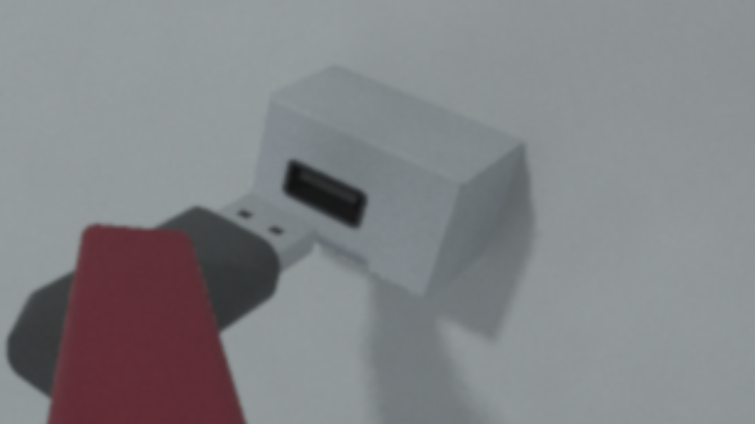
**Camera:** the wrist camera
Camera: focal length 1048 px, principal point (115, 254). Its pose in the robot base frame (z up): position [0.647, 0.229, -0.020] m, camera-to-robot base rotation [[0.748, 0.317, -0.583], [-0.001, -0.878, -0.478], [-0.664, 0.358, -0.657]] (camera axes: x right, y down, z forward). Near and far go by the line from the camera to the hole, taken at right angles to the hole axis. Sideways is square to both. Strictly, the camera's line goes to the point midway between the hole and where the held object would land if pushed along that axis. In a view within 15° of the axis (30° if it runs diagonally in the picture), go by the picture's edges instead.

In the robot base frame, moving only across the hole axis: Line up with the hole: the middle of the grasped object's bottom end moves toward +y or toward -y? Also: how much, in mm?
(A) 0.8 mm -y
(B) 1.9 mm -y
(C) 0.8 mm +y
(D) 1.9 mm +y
C
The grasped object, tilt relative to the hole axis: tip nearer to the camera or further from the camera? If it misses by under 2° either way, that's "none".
none
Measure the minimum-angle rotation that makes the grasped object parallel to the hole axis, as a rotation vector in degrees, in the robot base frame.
[0, 0, 0]
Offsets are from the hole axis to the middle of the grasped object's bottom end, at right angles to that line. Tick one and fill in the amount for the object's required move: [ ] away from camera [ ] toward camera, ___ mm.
Toward camera, 0.9 mm
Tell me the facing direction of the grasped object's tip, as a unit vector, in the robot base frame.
[0.00, 0.00, -1.00]
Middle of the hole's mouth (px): (323, 193)
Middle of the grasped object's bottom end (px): (280, 222)
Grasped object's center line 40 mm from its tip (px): (89, 337)
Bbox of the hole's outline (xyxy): [285, 162, 364, 226]
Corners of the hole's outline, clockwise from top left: (292, 162), (364, 196), (356, 226), (285, 191)
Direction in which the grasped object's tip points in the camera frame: [0.66, -0.36, 0.66]
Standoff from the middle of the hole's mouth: 10.7 mm
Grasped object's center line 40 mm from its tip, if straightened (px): (89, 337)
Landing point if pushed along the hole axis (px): (320, 198)
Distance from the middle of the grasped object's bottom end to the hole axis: 0.9 mm
